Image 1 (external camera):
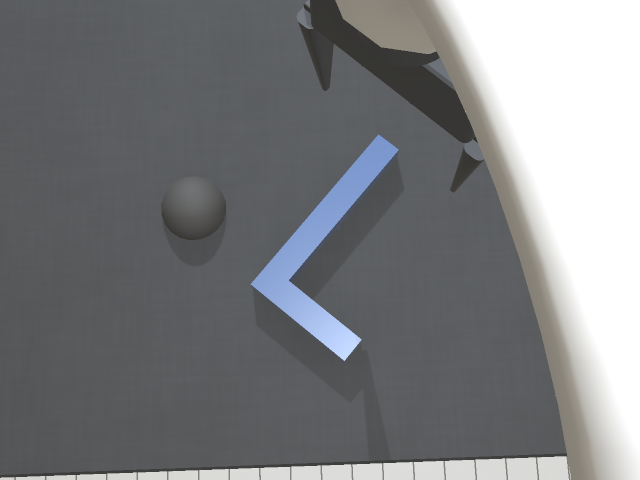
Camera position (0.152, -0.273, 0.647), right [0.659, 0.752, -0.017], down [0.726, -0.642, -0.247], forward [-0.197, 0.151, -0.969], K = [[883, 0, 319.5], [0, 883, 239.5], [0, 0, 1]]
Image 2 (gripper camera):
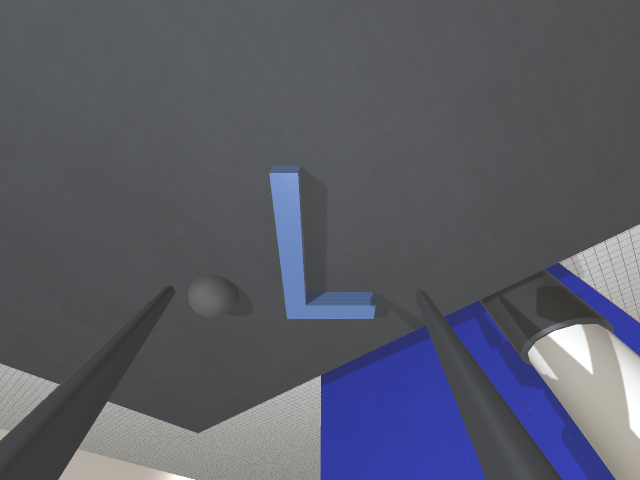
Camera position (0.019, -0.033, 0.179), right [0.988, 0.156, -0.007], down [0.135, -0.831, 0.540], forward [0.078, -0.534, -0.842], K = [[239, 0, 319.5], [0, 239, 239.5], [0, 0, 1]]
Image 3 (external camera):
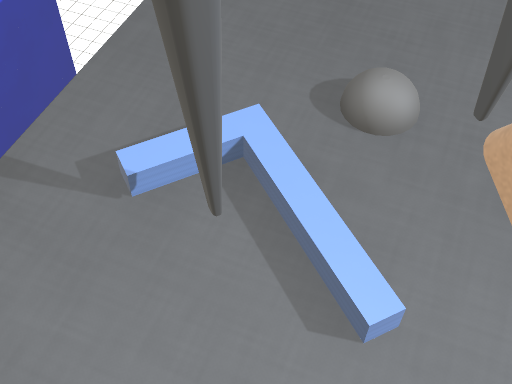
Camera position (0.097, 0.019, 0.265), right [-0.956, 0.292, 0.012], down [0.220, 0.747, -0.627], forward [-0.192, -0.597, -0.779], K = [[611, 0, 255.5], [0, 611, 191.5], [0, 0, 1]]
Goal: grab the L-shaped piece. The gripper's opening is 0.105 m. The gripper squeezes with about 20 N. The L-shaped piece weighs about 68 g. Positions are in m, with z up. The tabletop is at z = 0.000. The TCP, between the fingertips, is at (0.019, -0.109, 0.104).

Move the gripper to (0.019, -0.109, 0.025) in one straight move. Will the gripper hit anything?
No

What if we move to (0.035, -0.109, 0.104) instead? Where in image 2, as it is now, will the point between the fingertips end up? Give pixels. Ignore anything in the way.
(331, 296)

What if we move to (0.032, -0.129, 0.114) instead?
(317, 343)

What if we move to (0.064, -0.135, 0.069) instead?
(367, 291)

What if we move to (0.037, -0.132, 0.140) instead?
(328, 414)
